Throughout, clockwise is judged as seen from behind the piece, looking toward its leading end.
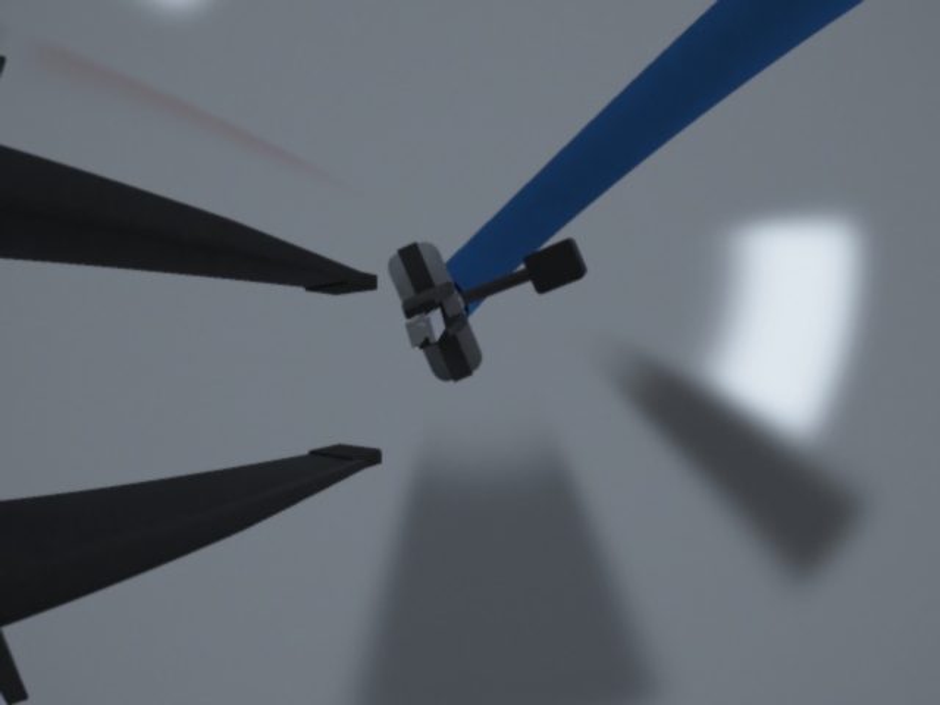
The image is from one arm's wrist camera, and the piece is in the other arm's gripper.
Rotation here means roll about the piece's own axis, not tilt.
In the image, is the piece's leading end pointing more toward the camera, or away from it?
Toward
